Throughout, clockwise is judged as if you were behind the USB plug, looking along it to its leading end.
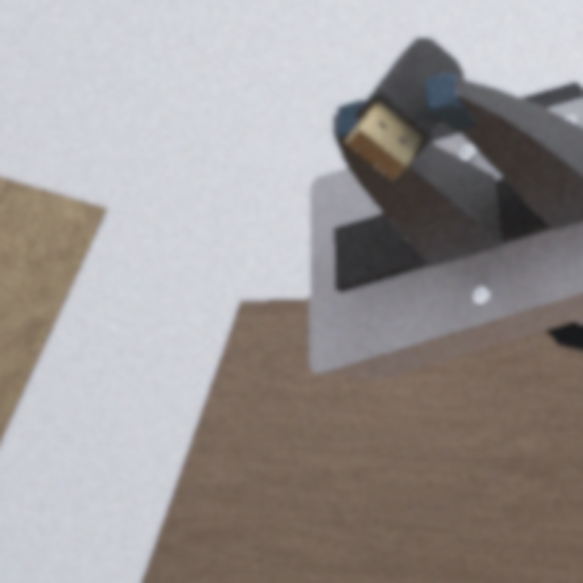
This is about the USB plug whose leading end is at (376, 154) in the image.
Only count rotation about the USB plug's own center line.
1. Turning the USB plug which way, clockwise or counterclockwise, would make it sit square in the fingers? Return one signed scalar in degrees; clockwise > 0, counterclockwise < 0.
-29
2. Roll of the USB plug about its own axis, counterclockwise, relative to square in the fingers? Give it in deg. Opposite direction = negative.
-29
